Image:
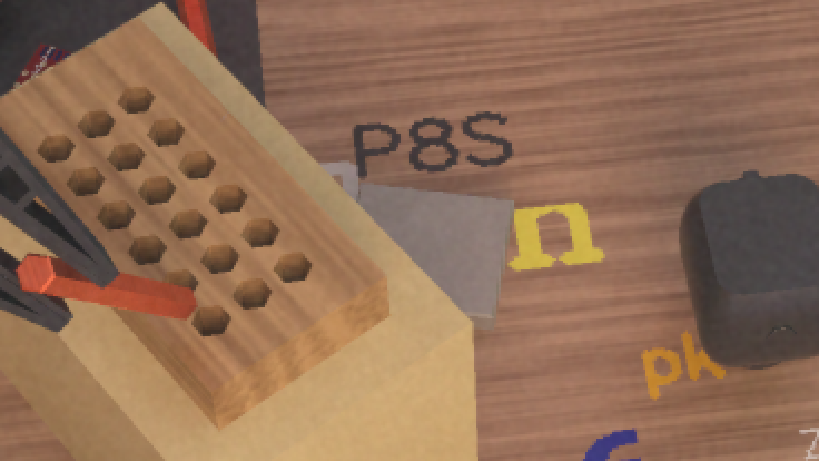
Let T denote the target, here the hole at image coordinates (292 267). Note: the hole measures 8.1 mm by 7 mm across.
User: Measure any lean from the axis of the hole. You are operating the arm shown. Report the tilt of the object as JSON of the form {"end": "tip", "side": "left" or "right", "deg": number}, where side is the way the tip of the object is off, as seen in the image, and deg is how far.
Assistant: {"end": "tip", "side": "right", "deg": 16}

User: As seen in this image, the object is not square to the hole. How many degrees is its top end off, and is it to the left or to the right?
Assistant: 16 degrees, to the left

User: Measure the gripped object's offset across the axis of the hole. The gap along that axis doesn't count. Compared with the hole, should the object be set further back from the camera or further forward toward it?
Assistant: Further back

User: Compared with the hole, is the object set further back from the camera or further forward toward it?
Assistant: Further forward

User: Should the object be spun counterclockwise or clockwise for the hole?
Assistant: Counterclockwise

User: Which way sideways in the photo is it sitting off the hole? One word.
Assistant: left

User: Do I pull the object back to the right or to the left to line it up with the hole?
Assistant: right

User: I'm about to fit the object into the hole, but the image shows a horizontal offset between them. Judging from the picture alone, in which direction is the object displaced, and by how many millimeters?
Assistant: Left, 22.9 mm.

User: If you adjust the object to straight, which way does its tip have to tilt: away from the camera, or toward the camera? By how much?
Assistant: Toward the camera, 27 degrees

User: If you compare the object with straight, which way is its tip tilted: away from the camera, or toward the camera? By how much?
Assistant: Away from the camera, 27 degrees
